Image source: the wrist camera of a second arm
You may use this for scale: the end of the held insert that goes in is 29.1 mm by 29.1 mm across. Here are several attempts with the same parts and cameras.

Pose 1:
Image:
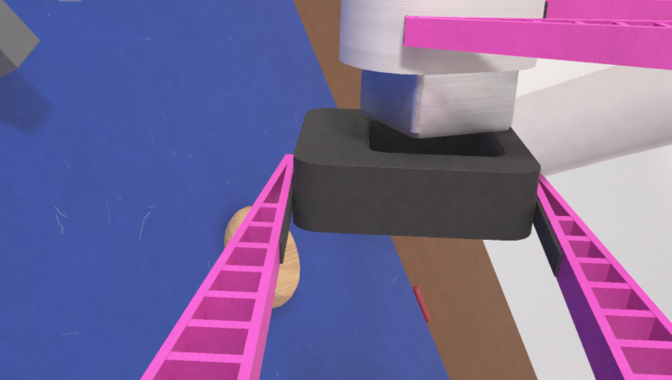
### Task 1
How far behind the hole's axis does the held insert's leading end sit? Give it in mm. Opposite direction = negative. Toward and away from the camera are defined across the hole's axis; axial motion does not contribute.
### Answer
-4

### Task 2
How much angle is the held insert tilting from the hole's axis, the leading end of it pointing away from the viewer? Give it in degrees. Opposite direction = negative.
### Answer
-1

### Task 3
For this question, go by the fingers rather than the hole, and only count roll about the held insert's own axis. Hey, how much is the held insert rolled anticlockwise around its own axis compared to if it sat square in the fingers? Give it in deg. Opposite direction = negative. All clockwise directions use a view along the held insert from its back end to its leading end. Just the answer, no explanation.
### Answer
26

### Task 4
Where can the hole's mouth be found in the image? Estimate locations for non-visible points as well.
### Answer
(430, 134)

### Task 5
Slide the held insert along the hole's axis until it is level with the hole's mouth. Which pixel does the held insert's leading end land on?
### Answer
(431, 139)

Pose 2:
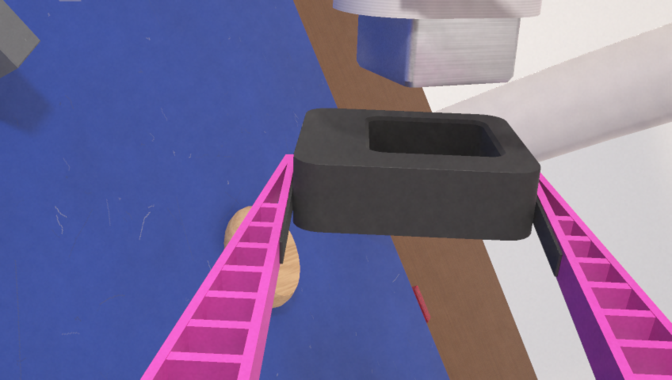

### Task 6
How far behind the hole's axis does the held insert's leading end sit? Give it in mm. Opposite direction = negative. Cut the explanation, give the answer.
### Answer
-6

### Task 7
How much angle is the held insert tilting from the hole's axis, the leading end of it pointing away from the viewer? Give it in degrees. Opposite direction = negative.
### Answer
0

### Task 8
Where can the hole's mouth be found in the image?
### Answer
(430, 134)

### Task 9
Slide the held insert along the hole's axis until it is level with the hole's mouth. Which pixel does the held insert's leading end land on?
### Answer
(425, 141)

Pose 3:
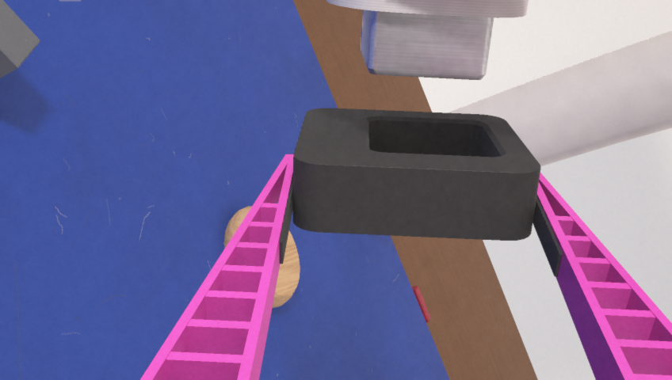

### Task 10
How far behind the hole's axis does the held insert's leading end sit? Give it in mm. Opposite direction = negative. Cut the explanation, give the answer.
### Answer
4

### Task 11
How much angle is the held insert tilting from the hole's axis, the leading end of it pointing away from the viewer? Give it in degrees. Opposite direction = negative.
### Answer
0

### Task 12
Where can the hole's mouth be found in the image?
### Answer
(430, 134)

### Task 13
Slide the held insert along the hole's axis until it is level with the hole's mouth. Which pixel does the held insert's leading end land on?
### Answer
(413, 129)

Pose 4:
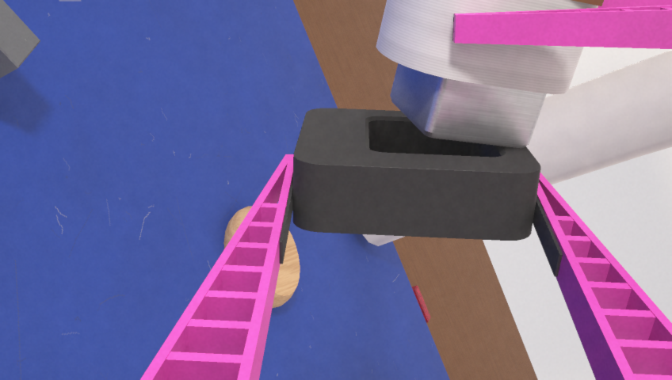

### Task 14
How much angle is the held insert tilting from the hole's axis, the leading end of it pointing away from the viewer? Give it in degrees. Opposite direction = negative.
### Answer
1

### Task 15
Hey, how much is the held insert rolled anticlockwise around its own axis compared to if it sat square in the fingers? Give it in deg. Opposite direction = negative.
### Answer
17

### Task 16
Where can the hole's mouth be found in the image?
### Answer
(430, 134)

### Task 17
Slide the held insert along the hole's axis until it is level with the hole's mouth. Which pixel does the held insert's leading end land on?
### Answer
(454, 135)

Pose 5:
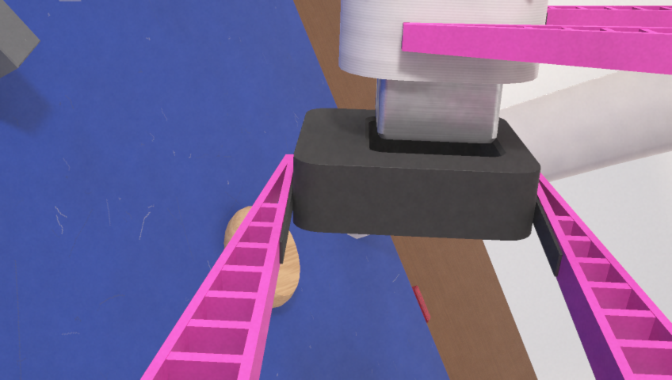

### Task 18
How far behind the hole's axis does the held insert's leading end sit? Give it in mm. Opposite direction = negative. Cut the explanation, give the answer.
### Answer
0

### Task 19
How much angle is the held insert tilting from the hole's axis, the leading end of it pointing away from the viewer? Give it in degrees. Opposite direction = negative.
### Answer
0

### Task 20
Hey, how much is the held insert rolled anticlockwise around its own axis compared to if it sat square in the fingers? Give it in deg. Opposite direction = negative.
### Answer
0

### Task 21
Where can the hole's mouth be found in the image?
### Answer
(430, 134)

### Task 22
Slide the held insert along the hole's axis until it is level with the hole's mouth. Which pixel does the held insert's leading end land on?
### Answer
(430, 134)

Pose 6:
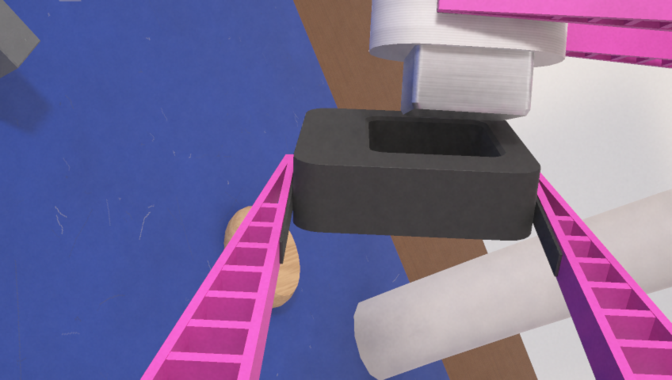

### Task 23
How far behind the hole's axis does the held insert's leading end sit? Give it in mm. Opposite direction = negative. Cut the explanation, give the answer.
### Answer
2

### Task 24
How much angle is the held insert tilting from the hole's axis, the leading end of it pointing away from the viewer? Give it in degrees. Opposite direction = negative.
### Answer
-18

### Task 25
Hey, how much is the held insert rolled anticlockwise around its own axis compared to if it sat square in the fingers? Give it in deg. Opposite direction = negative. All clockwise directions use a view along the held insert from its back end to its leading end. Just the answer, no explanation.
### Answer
0

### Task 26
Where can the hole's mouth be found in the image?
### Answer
(430, 134)

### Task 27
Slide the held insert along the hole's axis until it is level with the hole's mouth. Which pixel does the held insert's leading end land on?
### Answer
(458, 135)

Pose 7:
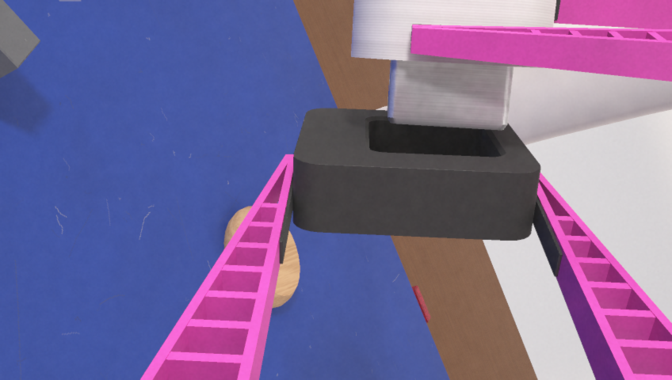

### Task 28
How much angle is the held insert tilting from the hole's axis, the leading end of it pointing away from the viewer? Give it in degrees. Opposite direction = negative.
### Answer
-9

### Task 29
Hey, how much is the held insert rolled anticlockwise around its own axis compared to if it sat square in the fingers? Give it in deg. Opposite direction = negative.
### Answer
0

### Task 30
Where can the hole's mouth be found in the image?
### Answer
(430, 134)

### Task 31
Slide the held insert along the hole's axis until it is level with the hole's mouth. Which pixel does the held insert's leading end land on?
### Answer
(441, 135)

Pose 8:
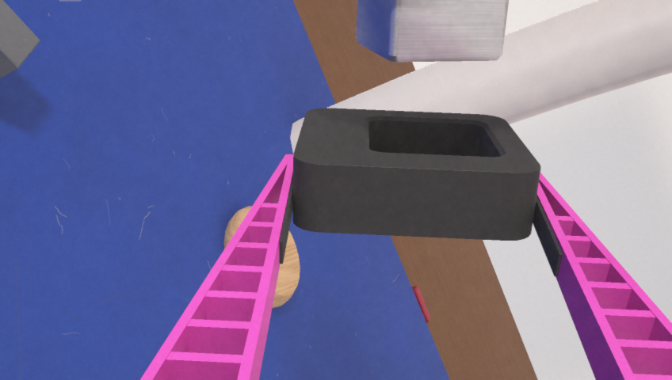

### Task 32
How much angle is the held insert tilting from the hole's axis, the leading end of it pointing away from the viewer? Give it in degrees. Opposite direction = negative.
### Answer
0

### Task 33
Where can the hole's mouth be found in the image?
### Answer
(430, 134)

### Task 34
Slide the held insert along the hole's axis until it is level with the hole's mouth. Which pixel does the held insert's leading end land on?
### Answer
(418, 133)
